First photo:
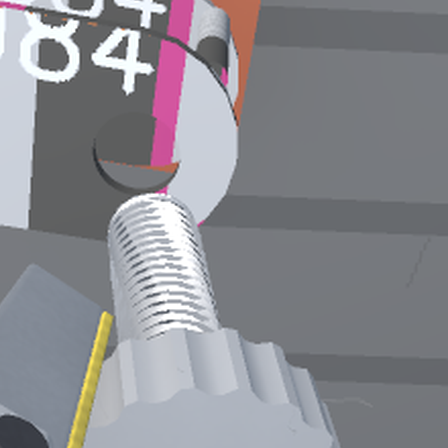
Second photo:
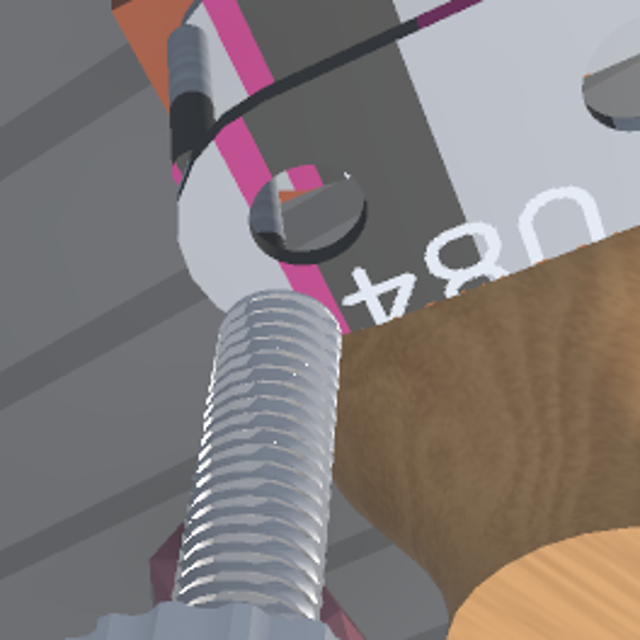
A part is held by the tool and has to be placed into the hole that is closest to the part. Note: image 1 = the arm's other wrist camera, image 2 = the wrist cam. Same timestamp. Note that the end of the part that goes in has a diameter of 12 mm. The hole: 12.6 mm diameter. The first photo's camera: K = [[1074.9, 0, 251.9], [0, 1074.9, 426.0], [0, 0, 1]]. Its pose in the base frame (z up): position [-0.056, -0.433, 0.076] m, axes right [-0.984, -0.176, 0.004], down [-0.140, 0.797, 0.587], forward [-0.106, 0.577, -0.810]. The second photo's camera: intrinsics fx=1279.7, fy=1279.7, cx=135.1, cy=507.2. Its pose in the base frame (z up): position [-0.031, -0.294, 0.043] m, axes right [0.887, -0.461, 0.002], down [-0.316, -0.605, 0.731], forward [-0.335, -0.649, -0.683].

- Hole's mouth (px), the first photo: (136, 154)
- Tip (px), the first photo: (152, 231)
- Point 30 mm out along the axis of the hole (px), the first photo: (116, 249)
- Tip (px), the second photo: (280, 334)
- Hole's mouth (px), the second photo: (308, 216)
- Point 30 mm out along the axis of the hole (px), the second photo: (339, 408)
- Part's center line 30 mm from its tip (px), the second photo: (249, 580)
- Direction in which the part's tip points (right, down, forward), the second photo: [0.16, -0.75, 0.65]
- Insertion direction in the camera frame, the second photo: [0.00, -0.73, 0.68]
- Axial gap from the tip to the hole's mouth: 19.6 mm
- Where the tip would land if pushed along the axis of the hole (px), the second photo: (266, 216)
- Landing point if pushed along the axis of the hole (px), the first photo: (162, 172)
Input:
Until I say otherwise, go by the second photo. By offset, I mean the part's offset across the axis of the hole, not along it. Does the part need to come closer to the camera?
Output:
No.
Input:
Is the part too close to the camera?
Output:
Yes.
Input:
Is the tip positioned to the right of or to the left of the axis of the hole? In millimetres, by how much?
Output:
Left, 4.4 mm
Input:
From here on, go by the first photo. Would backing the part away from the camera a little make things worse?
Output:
Yes
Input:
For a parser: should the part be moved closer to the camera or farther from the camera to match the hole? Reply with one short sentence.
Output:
It should be moved closer to the camera.
